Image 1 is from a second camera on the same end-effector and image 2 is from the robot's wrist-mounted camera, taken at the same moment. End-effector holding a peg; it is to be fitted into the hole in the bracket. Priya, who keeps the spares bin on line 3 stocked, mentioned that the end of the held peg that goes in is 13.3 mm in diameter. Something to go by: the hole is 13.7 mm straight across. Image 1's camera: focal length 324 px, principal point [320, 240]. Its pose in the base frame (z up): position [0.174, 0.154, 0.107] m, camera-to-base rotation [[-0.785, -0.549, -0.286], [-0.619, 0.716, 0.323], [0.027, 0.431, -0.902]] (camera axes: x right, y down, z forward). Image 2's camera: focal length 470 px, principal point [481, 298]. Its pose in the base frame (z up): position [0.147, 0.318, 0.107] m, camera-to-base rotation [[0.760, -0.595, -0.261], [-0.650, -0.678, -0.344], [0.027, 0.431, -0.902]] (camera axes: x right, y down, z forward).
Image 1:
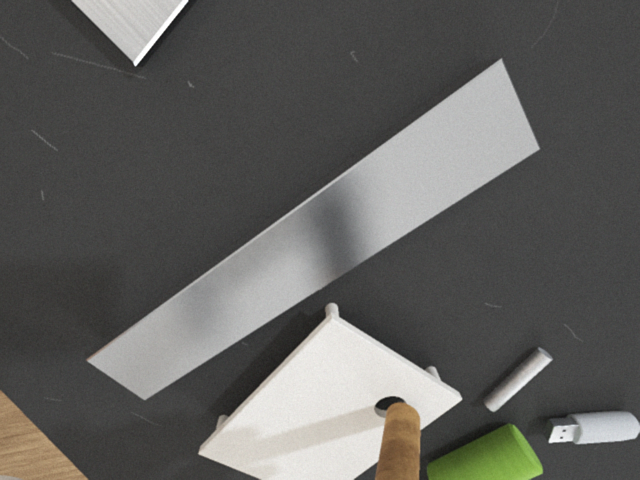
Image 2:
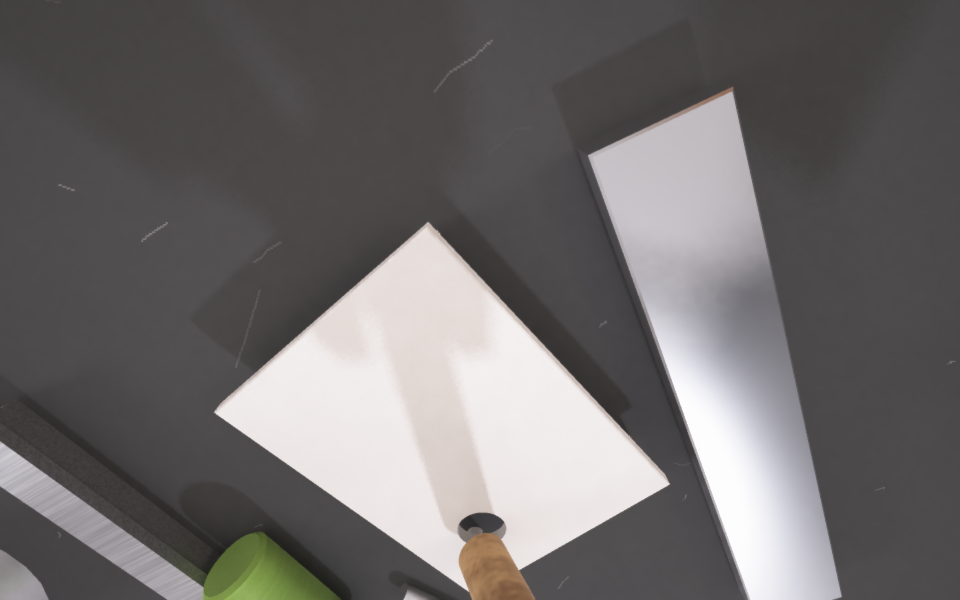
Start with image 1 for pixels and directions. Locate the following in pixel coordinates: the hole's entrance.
[390, 407]
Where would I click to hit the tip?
[403, 417]
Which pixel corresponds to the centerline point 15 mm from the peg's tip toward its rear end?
[400, 447]
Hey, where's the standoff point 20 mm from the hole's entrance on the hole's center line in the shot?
[403, 457]
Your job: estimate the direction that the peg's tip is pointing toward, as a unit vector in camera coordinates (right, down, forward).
[0.31, -0.20, 0.93]
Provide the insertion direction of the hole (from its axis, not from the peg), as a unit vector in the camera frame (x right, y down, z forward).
[-0.03, -0.43, 0.90]
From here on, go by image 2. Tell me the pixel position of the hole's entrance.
[481, 529]
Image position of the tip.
[482, 556]
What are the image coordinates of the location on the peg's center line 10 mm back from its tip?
[494, 581]
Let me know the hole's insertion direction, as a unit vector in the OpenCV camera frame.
[-0.03, -0.43, 0.90]
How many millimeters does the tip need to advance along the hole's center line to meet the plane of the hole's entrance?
5 mm
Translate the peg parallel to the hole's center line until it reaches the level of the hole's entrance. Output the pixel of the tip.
[481, 539]
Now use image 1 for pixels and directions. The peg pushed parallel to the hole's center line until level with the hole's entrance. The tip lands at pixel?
[399, 406]
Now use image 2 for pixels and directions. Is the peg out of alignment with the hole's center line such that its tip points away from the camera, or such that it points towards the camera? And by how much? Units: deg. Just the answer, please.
17° away
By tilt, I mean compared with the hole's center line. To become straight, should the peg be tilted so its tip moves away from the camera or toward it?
It should be tilted so its tip moves toward the camera.
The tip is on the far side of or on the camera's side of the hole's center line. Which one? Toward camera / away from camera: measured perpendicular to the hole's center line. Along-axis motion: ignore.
far side
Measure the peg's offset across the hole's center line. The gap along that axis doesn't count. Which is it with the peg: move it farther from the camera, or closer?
Move it closer to the camera, 4 mm.
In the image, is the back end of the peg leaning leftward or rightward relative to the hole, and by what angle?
Rightward, 17°
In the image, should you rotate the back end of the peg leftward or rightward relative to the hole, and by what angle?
Leftward, 17°
